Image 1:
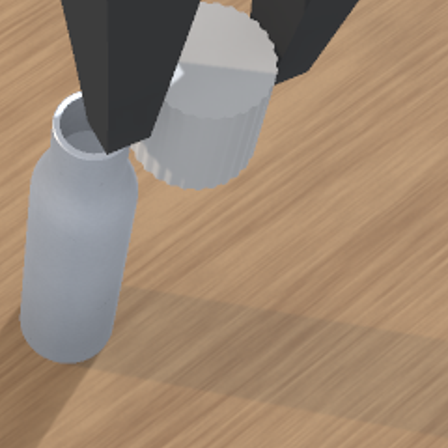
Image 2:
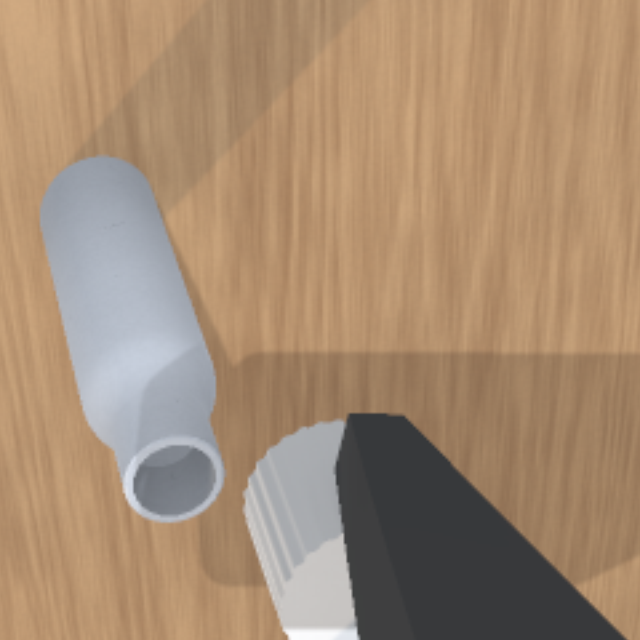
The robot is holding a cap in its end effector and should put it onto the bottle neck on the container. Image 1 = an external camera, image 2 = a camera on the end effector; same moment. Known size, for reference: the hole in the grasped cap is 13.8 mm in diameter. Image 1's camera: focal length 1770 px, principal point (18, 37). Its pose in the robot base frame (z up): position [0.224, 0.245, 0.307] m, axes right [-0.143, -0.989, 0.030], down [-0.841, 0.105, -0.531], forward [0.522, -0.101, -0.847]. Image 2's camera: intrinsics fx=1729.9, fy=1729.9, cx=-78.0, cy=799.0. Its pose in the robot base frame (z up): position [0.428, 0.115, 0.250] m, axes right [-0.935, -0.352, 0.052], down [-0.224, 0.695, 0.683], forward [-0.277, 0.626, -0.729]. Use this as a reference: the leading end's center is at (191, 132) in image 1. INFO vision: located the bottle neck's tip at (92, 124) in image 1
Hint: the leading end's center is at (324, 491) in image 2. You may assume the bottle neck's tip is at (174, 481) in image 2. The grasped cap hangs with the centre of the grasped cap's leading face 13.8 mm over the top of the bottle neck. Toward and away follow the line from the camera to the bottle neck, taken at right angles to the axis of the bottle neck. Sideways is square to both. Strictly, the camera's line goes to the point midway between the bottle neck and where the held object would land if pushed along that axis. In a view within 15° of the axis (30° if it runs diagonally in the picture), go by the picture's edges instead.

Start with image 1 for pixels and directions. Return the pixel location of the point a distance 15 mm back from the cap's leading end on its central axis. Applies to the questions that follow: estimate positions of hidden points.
(204, 78)
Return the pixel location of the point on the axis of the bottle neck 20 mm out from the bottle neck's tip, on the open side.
(102, 54)
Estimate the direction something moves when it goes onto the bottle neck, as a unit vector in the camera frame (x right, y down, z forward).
[-0.03, 0.53, 0.85]
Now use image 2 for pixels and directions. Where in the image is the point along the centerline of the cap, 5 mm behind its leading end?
(334, 516)
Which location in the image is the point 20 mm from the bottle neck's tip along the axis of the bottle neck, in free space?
(202, 579)
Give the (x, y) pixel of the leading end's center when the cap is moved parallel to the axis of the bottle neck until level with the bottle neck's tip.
(298, 426)
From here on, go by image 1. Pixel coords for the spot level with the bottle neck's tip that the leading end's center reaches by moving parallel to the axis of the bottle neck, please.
(181, 178)
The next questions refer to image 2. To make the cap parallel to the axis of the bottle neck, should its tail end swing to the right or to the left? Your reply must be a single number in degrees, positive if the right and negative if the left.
0
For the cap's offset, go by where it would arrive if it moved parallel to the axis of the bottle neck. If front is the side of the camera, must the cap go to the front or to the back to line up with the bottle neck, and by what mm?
To the back, 1 mm.
